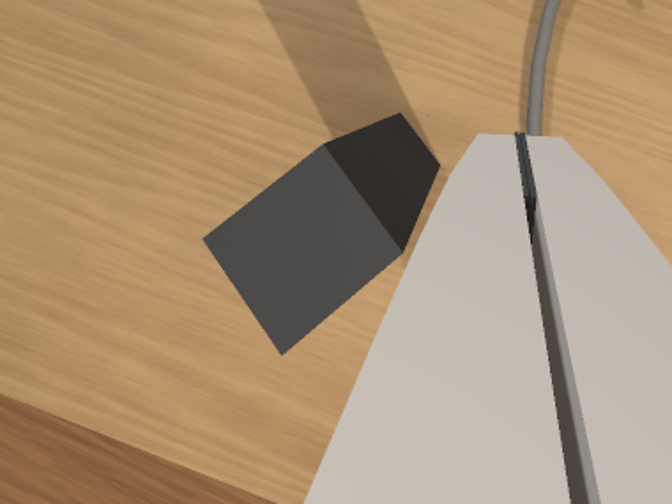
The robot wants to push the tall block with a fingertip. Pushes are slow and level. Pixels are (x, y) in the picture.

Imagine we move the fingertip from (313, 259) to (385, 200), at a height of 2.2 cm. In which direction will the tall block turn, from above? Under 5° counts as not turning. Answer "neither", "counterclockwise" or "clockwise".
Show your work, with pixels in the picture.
In the picture, it goes mostly right.
The center of mass is at (363, 189). Projected to the push's height, it's at (378, 174).
The push's line passes below the center of mass.
Pushing right, below the center of mass, turns it counterclockwise.
Answer: counterclockwise
